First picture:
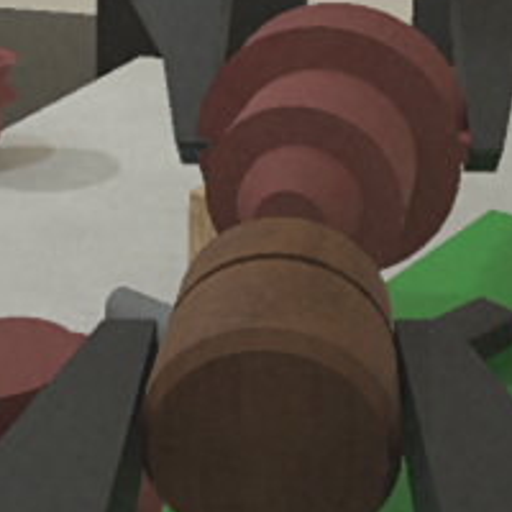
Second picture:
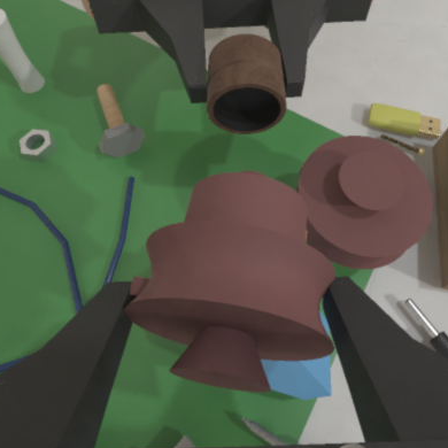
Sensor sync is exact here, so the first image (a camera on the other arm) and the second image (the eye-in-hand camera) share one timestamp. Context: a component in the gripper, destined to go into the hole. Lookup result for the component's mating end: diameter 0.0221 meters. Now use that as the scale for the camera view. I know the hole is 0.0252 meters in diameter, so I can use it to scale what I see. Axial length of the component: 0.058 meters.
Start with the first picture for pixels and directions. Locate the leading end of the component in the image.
(289, 225)
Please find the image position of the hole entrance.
(283, 313)
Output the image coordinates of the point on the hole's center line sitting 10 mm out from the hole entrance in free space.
(288, 275)
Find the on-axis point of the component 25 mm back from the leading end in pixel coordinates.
(320, 164)
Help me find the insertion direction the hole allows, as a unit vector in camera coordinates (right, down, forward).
[-0.07, 0.26, -0.96]
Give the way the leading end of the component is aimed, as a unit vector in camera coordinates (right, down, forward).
[-0.25, 0.28, -0.93]
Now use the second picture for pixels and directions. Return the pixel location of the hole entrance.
(246, 110)
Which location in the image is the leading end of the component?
(252, 181)
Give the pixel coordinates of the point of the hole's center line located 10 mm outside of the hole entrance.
(247, 132)
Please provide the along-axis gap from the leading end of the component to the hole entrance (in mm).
29.3
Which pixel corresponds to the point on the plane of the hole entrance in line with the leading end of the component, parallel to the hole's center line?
(249, 114)
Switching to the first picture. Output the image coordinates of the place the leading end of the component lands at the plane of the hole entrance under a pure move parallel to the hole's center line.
(277, 324)
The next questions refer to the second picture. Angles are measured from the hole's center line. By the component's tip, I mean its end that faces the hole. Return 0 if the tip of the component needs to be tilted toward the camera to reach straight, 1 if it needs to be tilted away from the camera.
0
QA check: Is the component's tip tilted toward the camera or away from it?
The tip is tilted 2.3° away from the camera.
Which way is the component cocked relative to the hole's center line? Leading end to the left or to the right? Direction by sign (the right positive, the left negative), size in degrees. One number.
10.4
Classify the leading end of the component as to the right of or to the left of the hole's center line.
right
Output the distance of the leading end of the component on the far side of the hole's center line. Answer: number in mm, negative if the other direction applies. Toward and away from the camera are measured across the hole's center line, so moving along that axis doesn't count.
1.8
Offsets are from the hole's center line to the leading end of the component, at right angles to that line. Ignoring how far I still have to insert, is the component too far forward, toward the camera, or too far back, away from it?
It's too far back.
